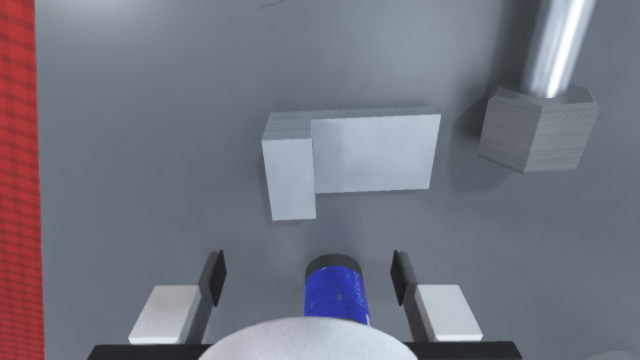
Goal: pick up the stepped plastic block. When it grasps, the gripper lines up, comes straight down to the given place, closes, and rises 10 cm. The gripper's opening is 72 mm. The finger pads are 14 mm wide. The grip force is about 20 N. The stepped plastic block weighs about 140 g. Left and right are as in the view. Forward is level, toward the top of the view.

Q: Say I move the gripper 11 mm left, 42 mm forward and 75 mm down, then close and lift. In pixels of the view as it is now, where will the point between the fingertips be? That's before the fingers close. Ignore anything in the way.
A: (290, 109)

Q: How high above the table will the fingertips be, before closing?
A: 35 mm

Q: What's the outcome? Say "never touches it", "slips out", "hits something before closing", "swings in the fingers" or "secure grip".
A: never touches it
